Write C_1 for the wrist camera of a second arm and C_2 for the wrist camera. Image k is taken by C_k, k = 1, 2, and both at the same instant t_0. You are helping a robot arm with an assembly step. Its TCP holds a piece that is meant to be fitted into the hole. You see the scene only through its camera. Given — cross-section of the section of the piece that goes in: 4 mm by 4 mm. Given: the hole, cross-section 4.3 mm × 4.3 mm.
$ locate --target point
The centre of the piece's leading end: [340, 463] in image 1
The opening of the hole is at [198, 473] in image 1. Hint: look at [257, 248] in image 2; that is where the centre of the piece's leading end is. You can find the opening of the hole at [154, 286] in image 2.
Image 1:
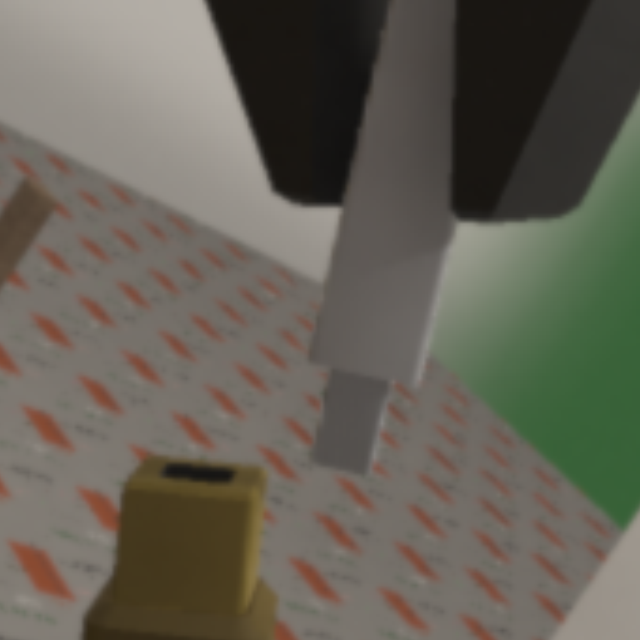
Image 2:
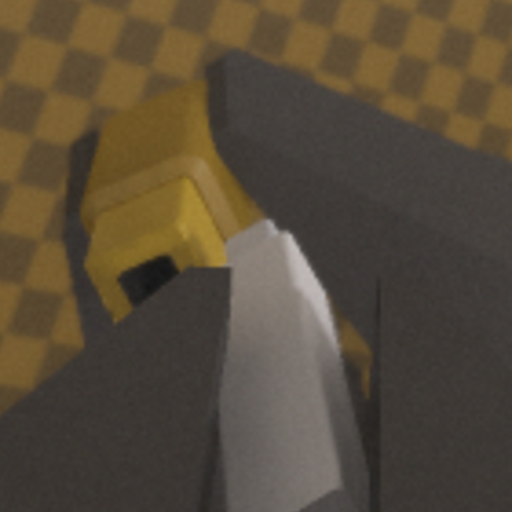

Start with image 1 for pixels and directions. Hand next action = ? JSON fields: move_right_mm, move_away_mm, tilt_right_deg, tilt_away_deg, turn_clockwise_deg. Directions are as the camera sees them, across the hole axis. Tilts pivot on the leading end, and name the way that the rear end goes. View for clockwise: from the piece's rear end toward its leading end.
{"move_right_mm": -8.9, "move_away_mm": 0.5, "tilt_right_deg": -7, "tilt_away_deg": 1, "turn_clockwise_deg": 3}
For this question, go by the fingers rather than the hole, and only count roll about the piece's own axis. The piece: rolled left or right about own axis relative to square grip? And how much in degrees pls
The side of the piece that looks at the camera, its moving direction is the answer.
32 degrees right
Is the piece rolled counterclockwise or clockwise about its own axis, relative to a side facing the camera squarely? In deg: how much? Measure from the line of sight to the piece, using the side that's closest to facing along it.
Unclear from this view: somewhere between 7 degrees clockwise and 21 degrees counterclockwise. I'd look again from closer, or from another side.
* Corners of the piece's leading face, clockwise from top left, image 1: [309, 448], [370, 462], [371, 477], [308, 463]
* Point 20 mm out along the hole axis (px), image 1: [231, 159]
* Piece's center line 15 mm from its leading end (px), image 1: [393, 233]
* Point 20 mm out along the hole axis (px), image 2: [124, 452]
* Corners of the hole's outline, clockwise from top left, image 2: [117, 275], [168, 253], [191, 297], [140, 319]
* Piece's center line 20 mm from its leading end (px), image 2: [283, 393]
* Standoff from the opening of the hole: 2 mm
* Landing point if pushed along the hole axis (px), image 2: [258, 238]
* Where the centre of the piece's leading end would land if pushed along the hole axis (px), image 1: [337, 487]
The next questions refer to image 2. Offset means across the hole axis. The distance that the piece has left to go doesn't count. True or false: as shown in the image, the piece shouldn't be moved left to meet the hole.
False
